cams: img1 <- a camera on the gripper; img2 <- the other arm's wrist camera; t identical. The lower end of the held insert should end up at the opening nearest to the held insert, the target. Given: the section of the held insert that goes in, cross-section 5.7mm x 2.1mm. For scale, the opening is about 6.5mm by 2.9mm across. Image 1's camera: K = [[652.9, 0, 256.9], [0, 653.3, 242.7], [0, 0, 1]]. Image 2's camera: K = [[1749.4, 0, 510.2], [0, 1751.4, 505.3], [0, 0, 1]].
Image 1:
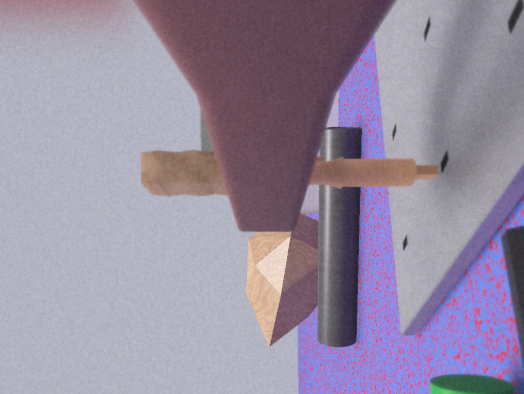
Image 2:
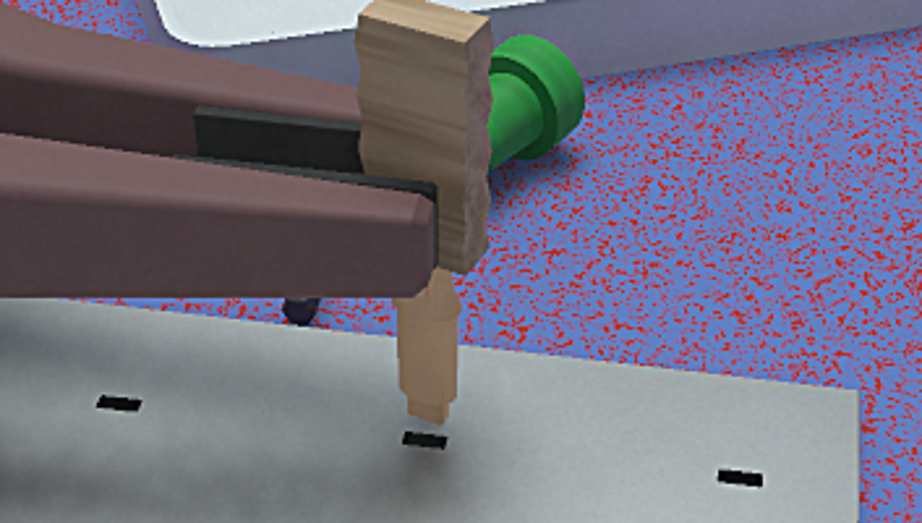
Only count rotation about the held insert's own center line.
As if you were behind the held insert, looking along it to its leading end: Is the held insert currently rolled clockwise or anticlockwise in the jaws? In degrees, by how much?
17° clockwise
